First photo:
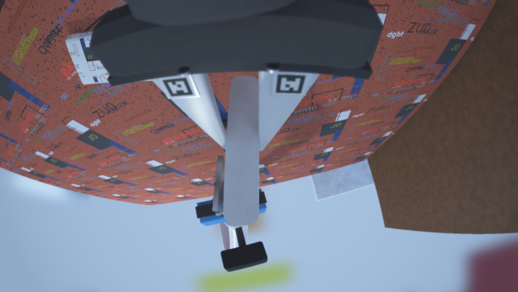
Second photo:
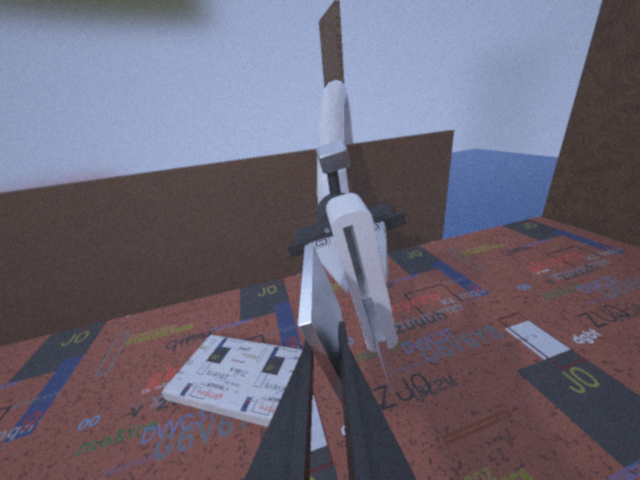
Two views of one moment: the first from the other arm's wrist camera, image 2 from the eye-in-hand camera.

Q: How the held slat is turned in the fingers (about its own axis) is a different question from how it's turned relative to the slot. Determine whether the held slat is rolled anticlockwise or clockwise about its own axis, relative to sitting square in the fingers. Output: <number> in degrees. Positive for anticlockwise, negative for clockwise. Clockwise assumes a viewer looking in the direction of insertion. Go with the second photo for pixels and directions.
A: +18

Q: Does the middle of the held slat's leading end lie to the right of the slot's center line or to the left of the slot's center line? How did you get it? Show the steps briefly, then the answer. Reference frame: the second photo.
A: Leading end at [324, 279], slot at [357, 263]
Gap along the axis ≈ 7.0 mm
Pushed straight in, it lands at [323, 272]
Its miss has a component of 35.6 px to the left
Scale that way ≈ 1.66 px/mm
Offset = 35.6 / 1.66 = 21.4 mm
Final answer: Left

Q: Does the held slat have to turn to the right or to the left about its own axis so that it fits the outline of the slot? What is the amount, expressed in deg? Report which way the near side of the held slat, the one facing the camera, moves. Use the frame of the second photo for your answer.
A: Right, 3°

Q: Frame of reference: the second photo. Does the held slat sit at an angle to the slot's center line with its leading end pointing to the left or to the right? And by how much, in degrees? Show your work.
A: Leading end at [324, 279]
50 mm back along its center line: [326, 352]
If it were straight, that would be at [335, 351]
The difference has a component of 8.8 px to the left
At about 2.41 px/mm, that's 8.8 / 2.41 = 3.7 mm
Its rear end leans asin(3.7 / 50) = 4° that way, so its leading end points to the right
Final answer: Right, 4°

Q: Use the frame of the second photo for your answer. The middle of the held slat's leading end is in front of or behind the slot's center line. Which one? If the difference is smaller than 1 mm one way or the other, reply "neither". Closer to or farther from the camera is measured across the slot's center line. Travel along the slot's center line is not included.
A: neither
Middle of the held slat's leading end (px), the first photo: [217, 182]
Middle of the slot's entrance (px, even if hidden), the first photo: [241, 181]
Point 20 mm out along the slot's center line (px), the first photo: [243, 184]
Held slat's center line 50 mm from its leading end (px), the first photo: [223, 189]
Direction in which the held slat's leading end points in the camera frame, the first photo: [0.07, -0.34, -0.94]
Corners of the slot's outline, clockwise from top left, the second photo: [342, 227], [352, 224], [370, 293], [361, 295]
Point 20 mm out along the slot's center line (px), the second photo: [365, 283]
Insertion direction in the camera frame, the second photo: [-0.10, -0.47, 0.88]
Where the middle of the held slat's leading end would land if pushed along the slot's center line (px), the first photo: [215, 181]

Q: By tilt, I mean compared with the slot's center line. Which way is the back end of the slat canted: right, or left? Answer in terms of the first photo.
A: It's canted left.
